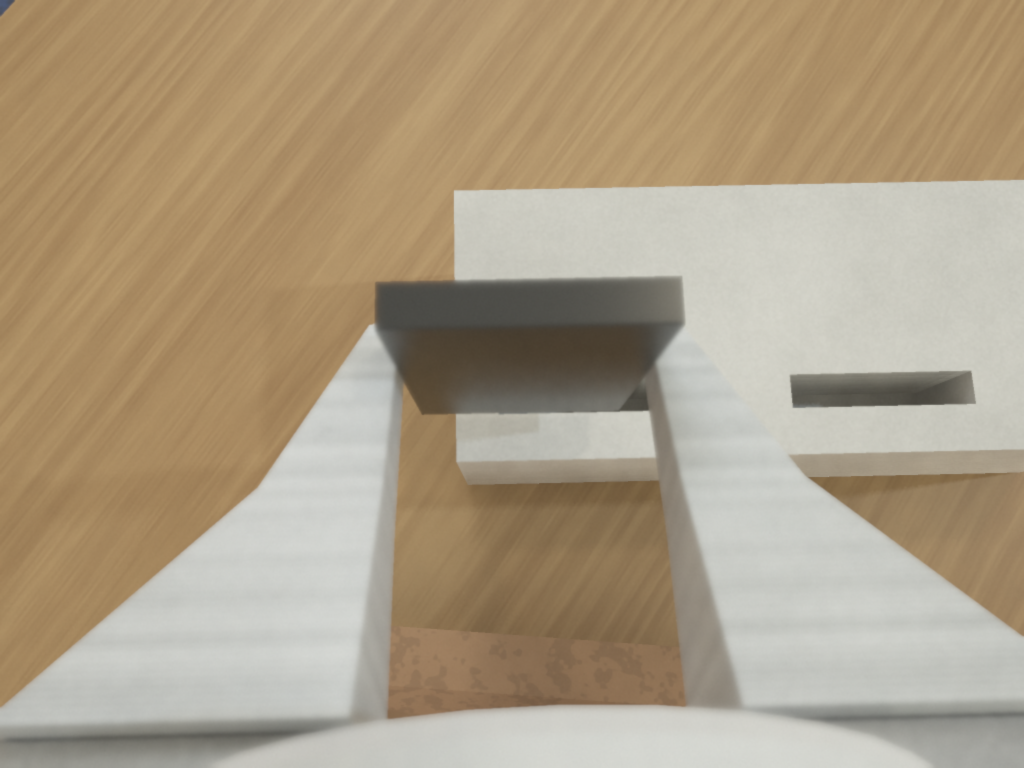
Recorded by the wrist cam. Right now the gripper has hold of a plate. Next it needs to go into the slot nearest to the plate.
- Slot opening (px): [590, 395]
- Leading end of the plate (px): [519, 397]
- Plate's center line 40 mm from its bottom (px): [527, 326]
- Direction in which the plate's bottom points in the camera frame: [-0.01, 0.21, 0.98]
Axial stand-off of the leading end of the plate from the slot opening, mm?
Hard to tell when looking along the axis: about 8 to 23 mm. A look from the side would help.
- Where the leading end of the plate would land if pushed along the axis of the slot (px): [518, 410]
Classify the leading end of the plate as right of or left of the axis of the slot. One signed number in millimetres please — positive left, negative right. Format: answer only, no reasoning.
12
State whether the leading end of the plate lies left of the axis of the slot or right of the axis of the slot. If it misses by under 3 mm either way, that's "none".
Left
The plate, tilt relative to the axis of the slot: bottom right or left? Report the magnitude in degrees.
0°
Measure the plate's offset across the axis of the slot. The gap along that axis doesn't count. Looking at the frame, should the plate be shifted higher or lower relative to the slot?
Higher
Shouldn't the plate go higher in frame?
Yes
